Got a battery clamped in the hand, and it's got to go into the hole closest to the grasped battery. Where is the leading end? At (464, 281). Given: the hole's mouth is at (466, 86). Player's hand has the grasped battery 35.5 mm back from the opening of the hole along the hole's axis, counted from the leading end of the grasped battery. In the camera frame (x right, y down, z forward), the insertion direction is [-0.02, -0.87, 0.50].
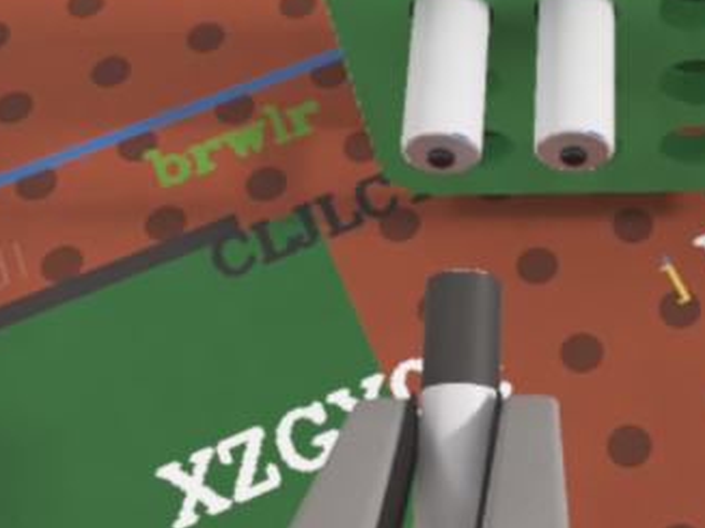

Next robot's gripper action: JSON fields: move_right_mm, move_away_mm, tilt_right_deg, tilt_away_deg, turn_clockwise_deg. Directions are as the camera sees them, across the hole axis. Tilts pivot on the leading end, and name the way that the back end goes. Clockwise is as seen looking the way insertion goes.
{"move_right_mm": -1.4, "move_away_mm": 3.8, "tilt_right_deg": -1, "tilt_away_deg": -7, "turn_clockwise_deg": 0}
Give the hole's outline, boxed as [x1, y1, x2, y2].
[427, 63, 505, 108]
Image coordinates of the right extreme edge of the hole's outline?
(505, 89)
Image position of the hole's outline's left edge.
(427, 83)
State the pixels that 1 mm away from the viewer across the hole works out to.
3.8
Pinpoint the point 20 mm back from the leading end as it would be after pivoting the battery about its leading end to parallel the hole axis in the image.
(456, 417)
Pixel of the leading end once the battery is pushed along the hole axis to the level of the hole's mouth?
(477, 72)
